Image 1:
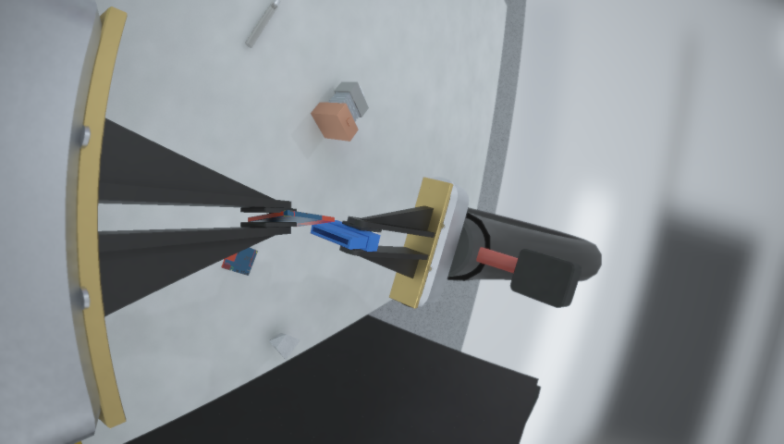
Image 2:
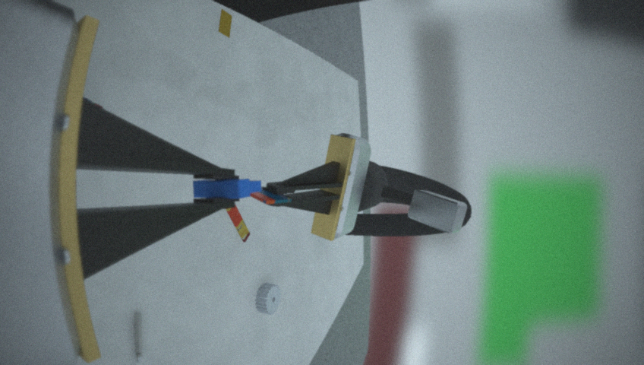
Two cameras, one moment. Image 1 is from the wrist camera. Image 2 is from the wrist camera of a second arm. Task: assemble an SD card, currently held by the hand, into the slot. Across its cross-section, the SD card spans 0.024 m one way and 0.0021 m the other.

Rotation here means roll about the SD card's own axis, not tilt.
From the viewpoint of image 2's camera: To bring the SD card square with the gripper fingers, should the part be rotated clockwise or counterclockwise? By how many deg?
7° counterclockwise
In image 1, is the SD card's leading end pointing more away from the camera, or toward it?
Away
